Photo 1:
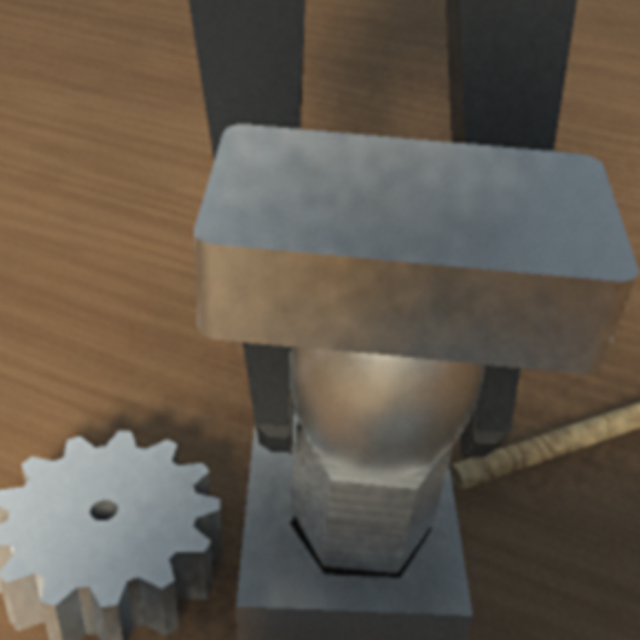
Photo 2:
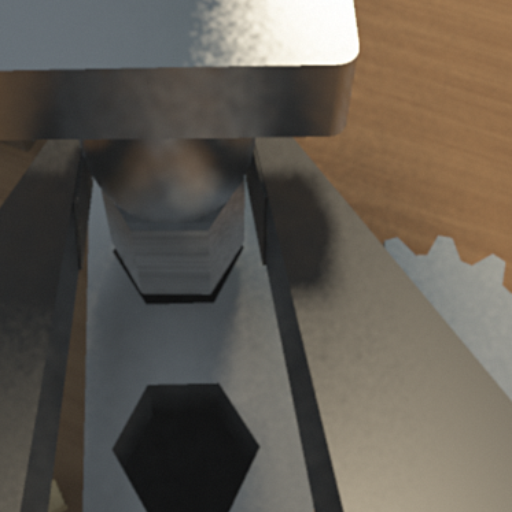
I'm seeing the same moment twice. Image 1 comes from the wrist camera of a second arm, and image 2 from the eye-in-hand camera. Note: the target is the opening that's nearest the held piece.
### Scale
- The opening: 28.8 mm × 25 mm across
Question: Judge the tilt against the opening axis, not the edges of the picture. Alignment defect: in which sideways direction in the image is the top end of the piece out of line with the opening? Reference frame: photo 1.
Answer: Right
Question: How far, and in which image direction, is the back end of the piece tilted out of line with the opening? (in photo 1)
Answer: 1.9° to the right
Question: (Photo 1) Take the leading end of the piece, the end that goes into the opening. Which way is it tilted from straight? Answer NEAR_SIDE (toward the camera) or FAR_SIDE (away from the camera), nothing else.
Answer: FAR_SIDE
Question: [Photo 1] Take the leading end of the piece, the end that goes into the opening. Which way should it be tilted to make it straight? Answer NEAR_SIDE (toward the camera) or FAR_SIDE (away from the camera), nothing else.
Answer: NEAR_SIDE
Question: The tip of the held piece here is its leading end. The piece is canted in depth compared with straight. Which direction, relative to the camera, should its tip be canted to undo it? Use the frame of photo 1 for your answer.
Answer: Toward the camera
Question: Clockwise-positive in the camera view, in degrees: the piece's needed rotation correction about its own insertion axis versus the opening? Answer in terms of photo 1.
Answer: -3.1°
